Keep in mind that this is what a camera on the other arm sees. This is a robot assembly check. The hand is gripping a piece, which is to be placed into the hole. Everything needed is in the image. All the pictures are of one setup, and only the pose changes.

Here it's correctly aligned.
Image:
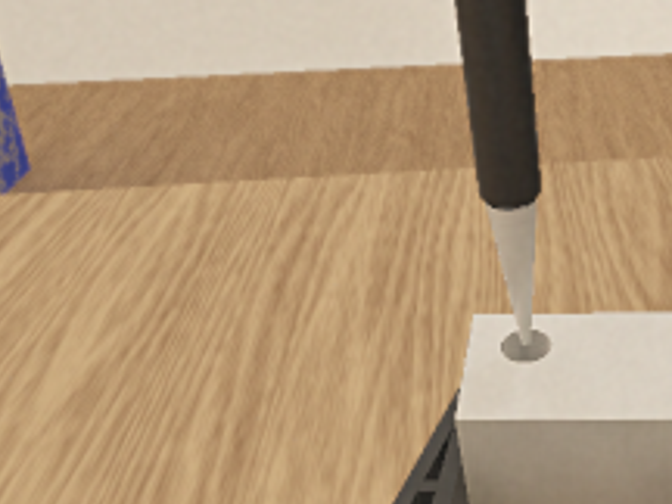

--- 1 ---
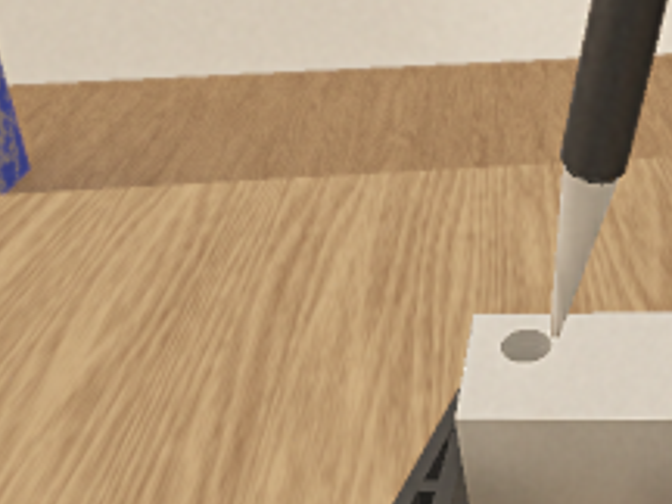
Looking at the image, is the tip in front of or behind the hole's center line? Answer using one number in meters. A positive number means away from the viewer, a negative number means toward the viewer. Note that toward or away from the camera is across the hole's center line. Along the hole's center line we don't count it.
-0.010
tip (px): (554, 334)

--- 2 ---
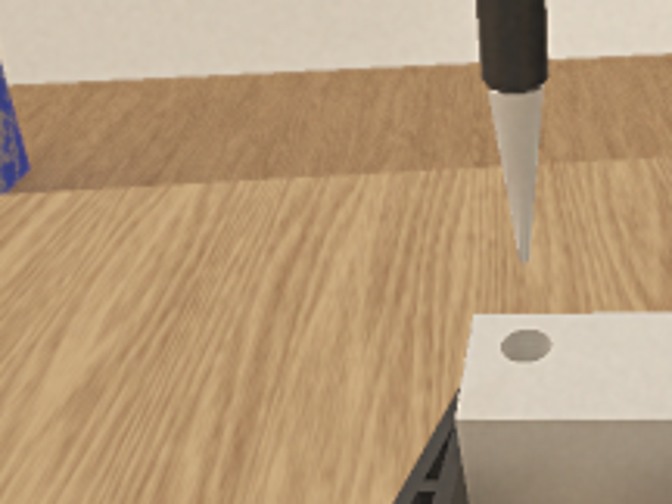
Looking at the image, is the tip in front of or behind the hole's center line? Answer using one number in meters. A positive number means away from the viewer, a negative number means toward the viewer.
-0.001
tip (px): (524, 260)
